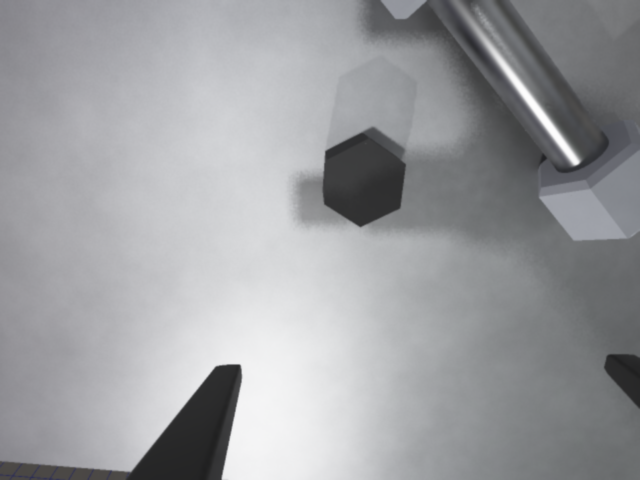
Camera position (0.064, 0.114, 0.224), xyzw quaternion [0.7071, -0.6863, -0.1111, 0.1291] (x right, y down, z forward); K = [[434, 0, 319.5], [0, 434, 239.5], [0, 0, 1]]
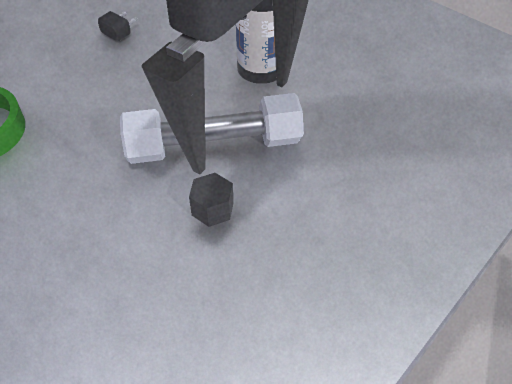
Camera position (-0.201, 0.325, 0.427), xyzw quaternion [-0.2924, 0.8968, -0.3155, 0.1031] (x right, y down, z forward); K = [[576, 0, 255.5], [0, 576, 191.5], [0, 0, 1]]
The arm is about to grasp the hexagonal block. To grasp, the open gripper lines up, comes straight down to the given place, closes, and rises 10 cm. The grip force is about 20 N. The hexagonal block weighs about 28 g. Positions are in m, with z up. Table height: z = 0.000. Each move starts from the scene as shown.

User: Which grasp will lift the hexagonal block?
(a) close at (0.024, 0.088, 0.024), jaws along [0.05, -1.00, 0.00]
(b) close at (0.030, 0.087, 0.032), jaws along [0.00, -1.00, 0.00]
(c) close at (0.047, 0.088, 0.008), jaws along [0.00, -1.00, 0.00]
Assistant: (a)
